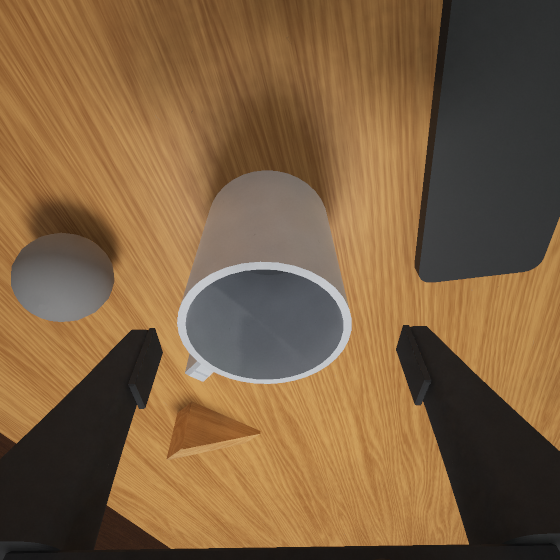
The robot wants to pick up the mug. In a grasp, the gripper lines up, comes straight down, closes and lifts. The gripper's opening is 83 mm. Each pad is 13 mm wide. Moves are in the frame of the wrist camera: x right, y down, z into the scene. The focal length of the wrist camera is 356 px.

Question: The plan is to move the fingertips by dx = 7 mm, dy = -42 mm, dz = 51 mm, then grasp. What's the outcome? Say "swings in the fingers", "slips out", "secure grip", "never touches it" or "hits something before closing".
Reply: hits something before closing

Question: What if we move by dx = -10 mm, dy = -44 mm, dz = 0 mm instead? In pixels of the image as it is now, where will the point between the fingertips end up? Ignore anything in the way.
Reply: [250, 212]

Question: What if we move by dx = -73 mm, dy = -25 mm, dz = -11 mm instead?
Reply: [47, 264]

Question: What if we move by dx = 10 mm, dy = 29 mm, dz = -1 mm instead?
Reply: [309, 421]

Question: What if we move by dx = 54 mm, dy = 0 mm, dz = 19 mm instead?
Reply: [414, 330]

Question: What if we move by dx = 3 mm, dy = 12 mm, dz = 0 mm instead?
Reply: [287, 371]

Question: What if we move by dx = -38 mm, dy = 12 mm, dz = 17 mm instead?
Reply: [182, 361]

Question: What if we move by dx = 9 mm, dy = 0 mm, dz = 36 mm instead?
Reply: [300, 325]

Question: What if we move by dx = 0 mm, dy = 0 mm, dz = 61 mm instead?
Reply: [279, 319]
